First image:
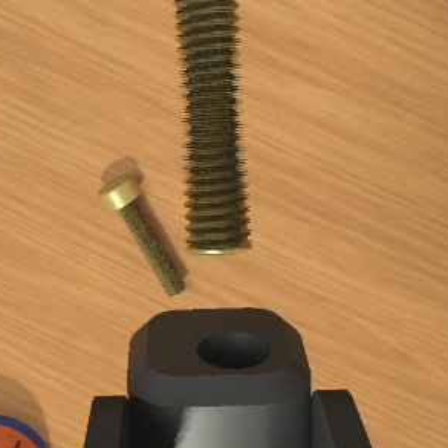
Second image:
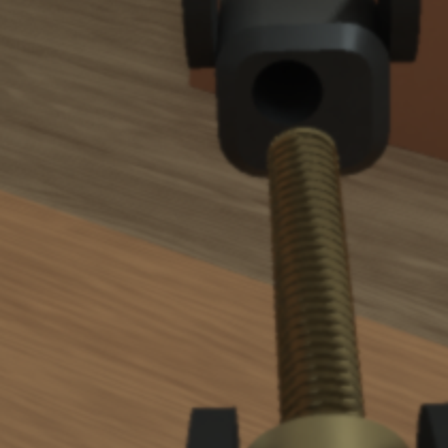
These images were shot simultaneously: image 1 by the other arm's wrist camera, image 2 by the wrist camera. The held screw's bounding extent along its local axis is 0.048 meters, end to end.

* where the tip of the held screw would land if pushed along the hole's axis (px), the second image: (298, 108)
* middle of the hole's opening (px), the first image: (233, 349)
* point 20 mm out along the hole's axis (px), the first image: (230, 187)
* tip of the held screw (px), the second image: (302, 152)
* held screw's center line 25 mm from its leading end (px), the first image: (207, 33)
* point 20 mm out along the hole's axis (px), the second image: (291, 170)
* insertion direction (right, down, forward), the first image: [0.04, 0.96, 0.27]

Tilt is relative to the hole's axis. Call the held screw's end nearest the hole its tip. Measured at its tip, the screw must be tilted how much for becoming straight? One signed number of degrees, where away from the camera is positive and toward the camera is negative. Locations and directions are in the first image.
+16°

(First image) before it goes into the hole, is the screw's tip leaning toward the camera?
yes
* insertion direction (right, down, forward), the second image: [0.01, -0.36, 0.93]

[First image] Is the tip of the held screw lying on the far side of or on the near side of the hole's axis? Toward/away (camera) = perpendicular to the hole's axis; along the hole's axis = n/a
far side

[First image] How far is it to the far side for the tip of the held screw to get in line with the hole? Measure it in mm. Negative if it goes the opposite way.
-2.1
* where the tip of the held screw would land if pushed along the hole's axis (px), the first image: (221, 340)
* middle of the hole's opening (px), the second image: (287, 92)
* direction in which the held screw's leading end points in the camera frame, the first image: [0.05, 1.00, 0.00]
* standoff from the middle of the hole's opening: 11.6 mm
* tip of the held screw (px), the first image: (219, 250)

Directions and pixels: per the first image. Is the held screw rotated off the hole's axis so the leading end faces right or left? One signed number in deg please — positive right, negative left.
2

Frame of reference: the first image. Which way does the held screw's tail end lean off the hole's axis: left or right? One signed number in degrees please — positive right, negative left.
-2
